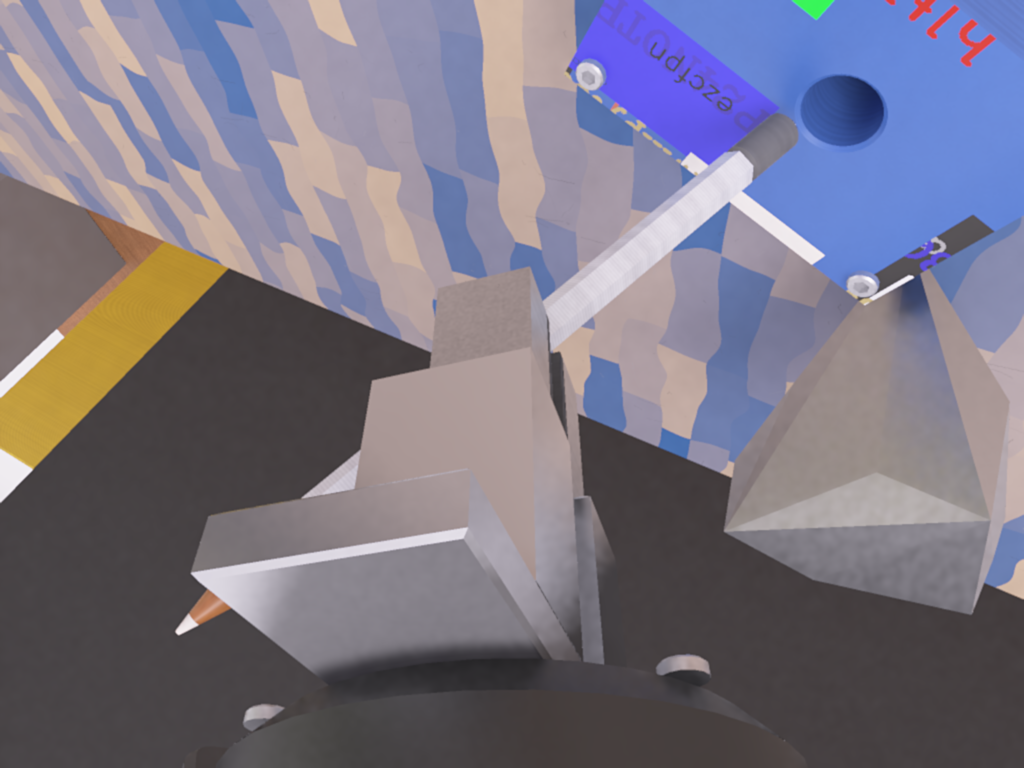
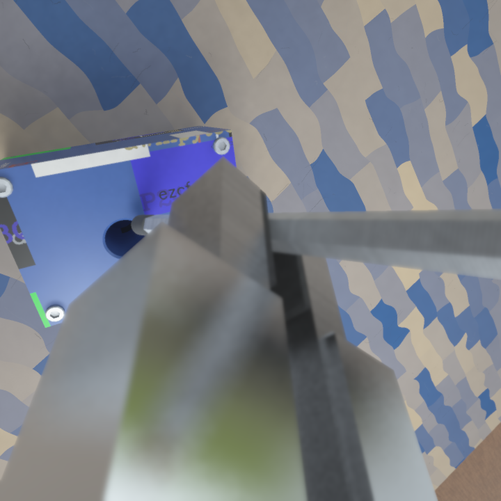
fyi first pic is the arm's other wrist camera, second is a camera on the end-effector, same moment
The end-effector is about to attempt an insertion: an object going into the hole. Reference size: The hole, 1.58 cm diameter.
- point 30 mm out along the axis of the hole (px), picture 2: (134, 267)
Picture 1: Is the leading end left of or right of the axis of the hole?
left
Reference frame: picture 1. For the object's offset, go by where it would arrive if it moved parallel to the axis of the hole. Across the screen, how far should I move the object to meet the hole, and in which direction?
8.1 mm to the right
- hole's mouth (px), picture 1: (839, 114)
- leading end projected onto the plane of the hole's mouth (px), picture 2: (138, 221)
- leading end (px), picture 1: (785, 128)
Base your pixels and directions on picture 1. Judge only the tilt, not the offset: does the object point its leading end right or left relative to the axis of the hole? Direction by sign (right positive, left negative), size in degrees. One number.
17
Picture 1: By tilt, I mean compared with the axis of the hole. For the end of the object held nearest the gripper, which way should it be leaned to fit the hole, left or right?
right
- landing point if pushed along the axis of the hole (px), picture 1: (793, 113)
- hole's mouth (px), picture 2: (126, 239)
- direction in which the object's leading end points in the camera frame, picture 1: [0.74, -0.62, 0.27]
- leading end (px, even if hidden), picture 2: (140, 224)
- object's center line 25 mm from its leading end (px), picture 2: (165, 226)
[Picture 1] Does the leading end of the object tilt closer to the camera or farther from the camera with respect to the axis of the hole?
closer
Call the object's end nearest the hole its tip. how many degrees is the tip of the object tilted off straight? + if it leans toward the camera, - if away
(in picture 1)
+7°
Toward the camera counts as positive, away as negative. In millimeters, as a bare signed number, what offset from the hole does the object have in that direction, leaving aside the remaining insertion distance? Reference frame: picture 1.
-3.9
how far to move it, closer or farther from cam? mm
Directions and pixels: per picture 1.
closer, 3.9 mm
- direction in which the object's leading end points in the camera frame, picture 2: [-0.58, -0.08, 0.81]
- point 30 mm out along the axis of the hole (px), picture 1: (788, 213)
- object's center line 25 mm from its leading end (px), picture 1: (701, 198)
